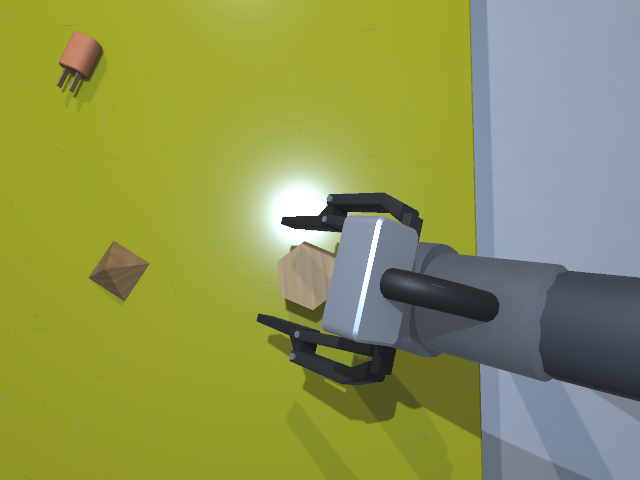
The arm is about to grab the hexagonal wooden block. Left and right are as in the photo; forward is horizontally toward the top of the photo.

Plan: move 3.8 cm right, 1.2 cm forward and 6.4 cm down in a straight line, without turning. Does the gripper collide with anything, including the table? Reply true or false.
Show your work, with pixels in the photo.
Path of the gripper's tip: (276, 270) to (324, 261)
Height above the table: 6.2 cm to -0.1 cm
After 4.1 cm, a finger hits the hexagonal wooden block at (313, 309).
Answer: true
